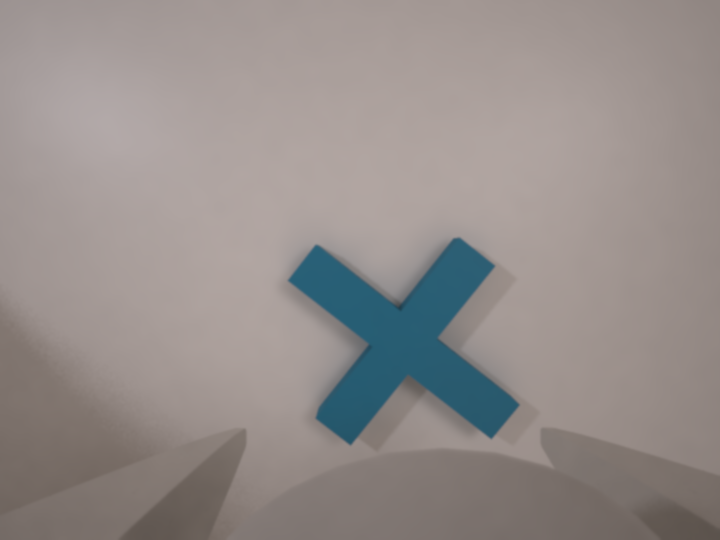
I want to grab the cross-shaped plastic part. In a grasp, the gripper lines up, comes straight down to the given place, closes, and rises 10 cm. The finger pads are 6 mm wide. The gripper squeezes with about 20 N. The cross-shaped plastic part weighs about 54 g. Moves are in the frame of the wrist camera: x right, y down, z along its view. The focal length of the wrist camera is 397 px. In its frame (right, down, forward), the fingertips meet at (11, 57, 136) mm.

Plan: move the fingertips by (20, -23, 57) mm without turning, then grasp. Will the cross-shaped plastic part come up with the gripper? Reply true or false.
true

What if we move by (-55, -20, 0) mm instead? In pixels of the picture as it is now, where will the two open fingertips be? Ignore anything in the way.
(87, 378) and (380, 378)

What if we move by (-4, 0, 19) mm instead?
(249, 415) and (506, 415)

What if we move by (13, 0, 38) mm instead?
(301, 399) and (530, 399)

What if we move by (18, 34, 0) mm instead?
(298, 534) and (592, 534)

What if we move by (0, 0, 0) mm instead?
(246, 435) and (540, 435)
